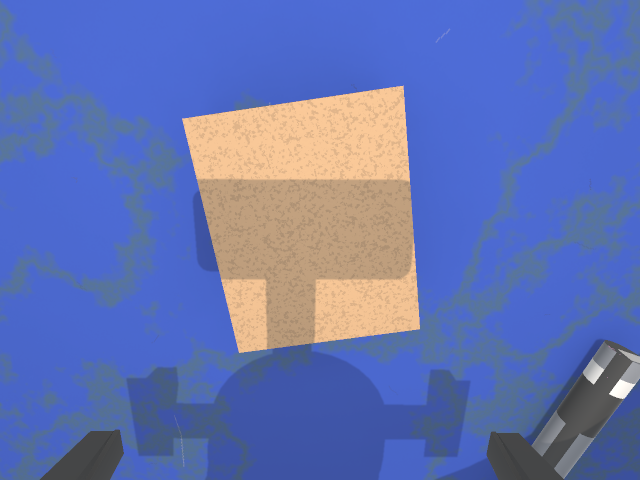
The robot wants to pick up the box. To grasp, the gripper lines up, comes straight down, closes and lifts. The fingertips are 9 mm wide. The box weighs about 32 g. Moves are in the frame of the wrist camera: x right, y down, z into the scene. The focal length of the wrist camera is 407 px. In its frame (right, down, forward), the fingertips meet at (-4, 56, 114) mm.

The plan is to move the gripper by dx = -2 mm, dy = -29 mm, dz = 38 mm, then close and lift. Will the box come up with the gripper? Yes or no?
Yes

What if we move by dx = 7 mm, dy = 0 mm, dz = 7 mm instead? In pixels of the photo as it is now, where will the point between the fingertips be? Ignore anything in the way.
(331, 430)

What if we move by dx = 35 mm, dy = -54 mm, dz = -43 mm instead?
(502, 255)
